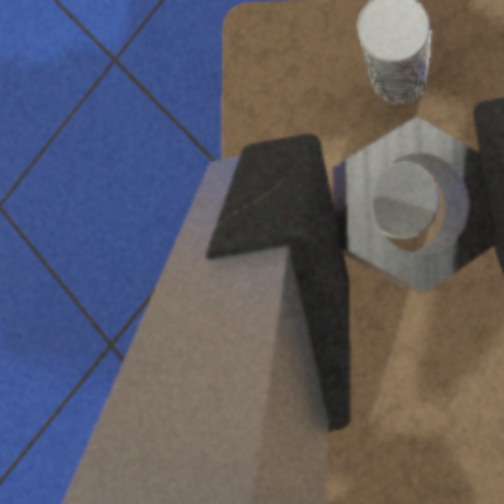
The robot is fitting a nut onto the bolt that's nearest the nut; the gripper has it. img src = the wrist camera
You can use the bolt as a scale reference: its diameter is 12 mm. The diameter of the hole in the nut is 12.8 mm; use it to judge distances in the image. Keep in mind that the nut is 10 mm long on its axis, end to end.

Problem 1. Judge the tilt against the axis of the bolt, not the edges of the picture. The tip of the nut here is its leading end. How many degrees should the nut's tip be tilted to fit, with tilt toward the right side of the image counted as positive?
16°

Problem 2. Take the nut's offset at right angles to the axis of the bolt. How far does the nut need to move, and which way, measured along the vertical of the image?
1.4 mm toward the top

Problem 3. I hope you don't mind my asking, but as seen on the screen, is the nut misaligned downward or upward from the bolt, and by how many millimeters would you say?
Downward, 1.4 mm

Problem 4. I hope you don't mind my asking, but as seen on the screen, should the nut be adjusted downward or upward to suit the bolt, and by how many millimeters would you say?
Upward, 1.4 mm
